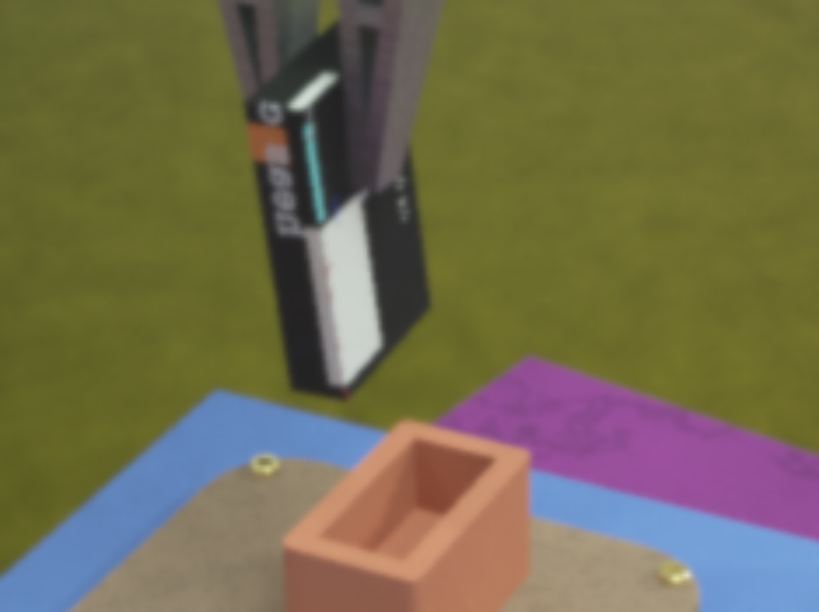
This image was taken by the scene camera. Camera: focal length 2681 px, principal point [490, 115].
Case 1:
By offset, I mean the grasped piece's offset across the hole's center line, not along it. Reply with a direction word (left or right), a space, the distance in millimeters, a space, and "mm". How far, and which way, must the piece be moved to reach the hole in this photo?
right 5 mm

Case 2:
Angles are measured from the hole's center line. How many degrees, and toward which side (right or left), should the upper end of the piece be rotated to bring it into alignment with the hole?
6° to the right

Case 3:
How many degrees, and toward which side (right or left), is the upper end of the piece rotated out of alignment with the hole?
6° to the left

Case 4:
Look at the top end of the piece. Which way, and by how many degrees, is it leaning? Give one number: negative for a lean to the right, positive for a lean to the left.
+6°

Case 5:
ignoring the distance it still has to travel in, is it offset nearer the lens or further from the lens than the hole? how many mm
further from the lens, 3 mm

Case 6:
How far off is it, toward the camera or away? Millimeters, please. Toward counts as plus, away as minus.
-3 mm

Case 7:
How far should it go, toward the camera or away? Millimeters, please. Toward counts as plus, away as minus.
+3 mm

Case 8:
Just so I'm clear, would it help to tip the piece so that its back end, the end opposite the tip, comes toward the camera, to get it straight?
No

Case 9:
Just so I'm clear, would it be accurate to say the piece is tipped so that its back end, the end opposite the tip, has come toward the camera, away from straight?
Yes

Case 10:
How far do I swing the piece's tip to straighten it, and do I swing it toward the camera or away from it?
4°, toward the camera
